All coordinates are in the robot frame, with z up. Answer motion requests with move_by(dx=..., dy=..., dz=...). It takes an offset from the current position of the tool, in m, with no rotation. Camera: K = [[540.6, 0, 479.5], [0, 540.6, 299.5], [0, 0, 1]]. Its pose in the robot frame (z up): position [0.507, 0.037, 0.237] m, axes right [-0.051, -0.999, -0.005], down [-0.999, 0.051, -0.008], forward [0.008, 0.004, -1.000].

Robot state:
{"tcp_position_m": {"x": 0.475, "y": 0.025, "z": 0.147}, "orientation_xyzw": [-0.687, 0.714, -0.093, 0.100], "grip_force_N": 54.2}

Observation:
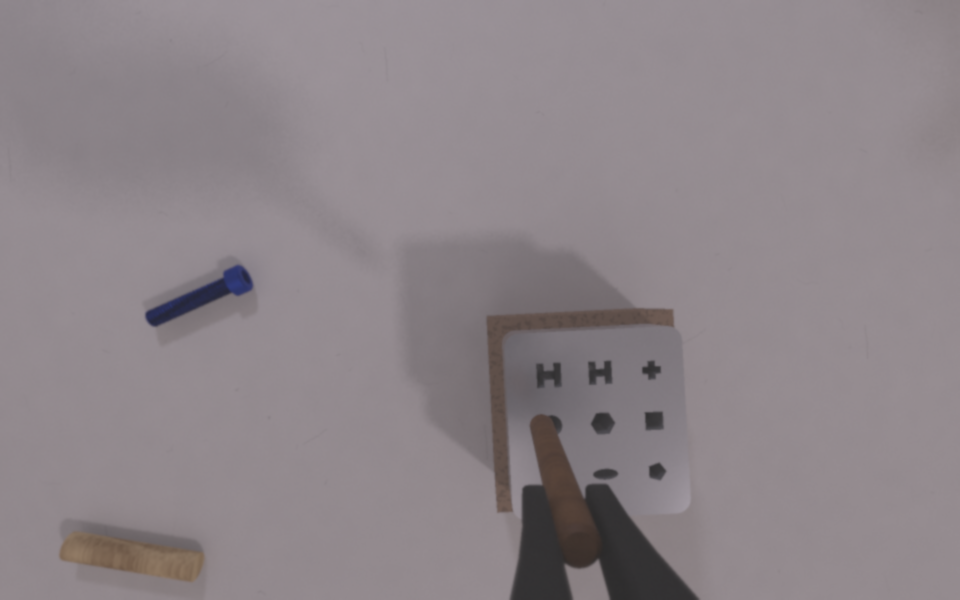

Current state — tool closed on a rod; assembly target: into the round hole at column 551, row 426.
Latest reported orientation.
[-0.687, 0.714, -0.093, 0.100]
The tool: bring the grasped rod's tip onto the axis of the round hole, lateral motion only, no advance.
move_by(dx=-0.006, dy=-0.006, dz=0.000)
